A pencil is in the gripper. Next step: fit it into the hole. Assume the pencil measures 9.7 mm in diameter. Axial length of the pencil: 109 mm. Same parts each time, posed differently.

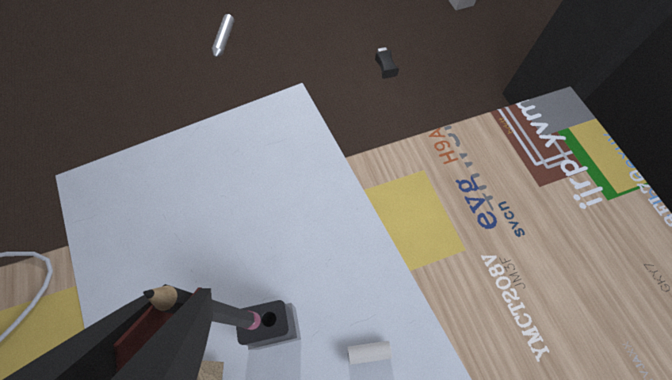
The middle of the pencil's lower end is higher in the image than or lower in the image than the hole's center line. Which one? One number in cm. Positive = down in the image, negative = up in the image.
0.53

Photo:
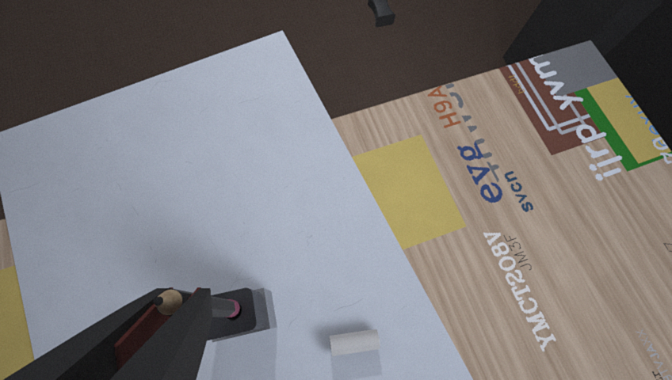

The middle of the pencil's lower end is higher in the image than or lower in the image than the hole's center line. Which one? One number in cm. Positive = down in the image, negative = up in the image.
-0.14

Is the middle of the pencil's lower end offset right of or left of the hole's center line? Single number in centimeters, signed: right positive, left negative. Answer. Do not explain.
0.05

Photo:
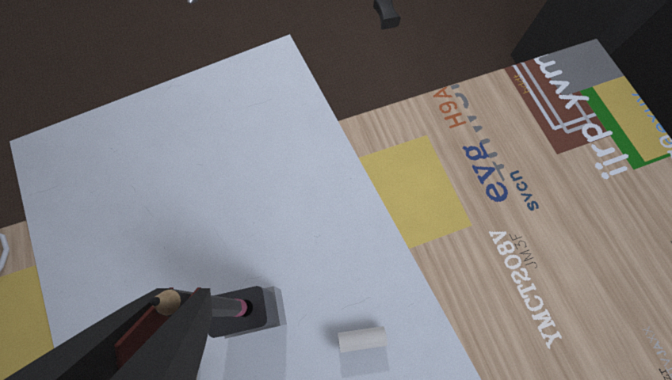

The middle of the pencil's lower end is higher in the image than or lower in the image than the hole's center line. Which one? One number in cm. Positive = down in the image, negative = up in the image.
0.00

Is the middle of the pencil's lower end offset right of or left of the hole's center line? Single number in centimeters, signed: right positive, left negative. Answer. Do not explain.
0.00

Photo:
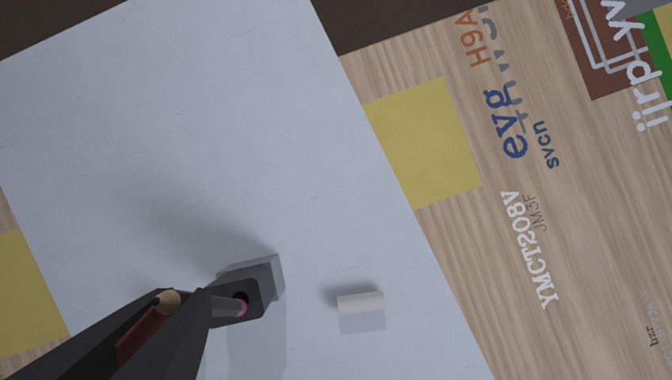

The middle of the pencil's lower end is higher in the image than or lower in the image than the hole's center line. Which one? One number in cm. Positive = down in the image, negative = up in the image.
0.31

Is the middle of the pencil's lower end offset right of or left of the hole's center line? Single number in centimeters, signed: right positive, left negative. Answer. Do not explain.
0.08

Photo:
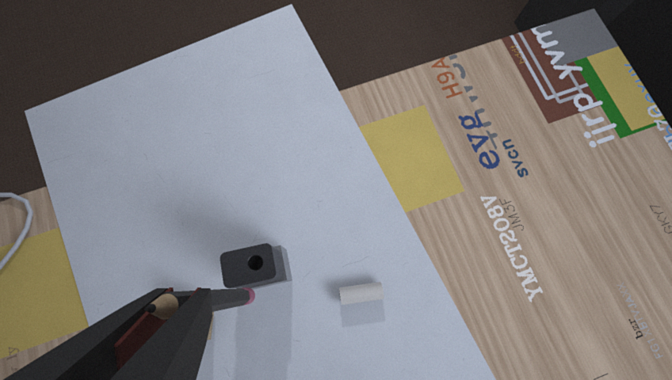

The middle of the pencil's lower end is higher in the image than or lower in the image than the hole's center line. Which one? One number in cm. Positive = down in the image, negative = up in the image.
2.14

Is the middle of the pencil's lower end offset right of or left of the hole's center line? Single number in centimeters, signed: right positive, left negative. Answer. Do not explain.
0.33

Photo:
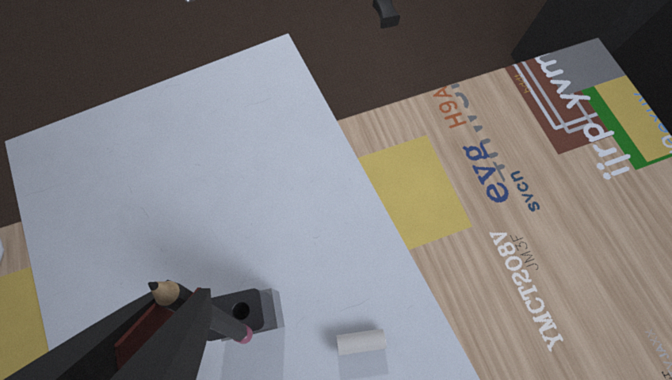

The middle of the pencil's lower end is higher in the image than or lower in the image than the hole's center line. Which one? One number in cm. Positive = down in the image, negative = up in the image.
1.34

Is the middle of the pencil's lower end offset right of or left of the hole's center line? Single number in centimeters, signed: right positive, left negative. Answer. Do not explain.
0.63

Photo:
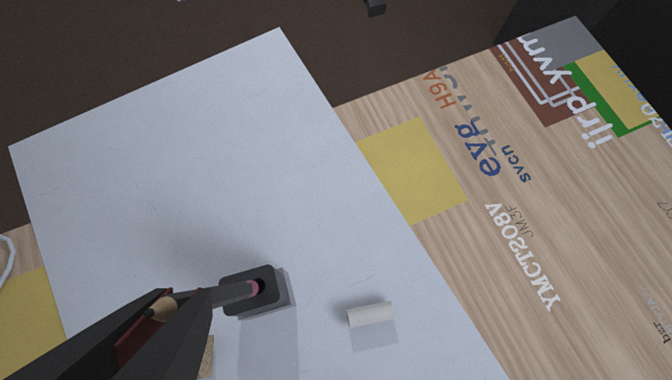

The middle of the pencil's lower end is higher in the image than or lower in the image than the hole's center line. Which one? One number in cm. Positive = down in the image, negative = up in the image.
0.25

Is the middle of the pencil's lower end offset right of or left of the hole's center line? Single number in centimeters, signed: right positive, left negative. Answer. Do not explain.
0.03
